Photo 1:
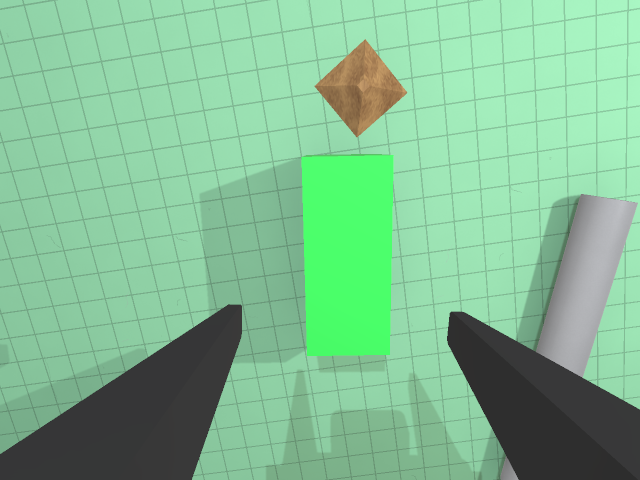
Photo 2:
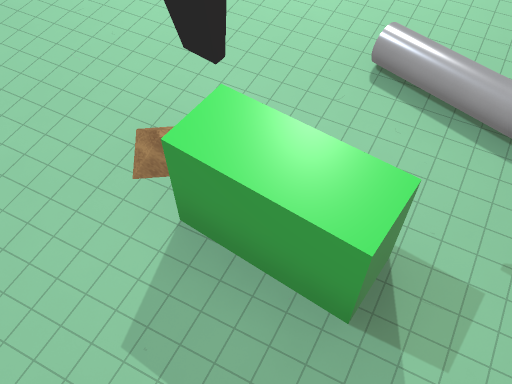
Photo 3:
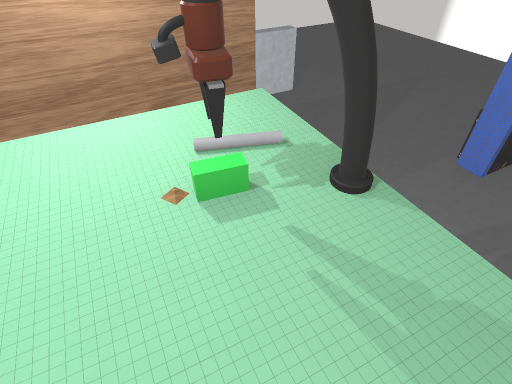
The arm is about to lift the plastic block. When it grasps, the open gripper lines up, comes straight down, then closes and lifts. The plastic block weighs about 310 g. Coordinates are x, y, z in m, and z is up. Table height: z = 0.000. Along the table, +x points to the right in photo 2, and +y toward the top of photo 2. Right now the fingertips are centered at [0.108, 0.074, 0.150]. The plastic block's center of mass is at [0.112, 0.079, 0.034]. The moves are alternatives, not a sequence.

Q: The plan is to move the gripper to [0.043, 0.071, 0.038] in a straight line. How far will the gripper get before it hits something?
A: About 0.095 m

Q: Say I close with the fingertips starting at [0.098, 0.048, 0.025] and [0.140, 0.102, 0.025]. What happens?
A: It's held firmly, and lifts cleanly.

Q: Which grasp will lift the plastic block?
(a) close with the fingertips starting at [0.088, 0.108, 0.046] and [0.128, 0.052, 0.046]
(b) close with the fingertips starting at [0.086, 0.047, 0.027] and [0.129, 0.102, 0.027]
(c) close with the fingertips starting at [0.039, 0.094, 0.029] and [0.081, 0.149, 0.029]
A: (b)

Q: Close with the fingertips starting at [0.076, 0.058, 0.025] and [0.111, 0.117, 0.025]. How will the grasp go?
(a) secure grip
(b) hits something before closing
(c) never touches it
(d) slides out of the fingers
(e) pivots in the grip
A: a

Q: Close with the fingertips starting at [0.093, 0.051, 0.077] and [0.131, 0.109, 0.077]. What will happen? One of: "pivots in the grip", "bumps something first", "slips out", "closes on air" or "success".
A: closes on air

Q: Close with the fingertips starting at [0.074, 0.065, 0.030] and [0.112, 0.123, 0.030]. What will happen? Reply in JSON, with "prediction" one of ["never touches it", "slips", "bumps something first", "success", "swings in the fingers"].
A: {"prediction": "success"}

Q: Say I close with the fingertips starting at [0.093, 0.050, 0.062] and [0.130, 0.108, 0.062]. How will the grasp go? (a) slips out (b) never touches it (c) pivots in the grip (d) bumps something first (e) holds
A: e

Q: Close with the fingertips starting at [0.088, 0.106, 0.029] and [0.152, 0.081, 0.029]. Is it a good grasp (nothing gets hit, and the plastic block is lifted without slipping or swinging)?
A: No
